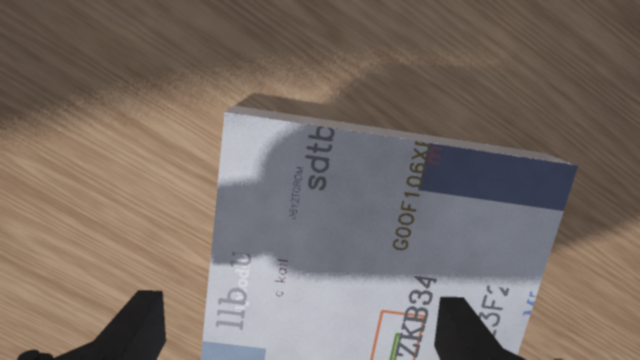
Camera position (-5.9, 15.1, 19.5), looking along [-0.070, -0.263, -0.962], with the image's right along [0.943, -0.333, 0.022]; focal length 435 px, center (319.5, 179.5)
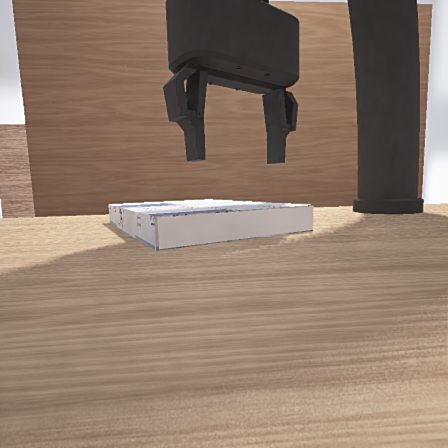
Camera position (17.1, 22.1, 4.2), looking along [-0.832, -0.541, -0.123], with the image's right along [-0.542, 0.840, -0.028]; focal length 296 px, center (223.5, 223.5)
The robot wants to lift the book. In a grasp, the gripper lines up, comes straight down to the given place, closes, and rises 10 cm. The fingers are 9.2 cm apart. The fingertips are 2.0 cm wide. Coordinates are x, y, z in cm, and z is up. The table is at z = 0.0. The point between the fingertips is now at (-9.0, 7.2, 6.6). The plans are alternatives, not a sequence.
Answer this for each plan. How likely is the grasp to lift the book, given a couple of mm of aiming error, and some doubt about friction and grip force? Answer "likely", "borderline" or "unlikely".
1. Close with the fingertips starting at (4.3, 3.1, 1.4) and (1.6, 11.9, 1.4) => unlikely
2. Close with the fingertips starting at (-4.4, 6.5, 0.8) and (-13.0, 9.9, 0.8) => unlikely
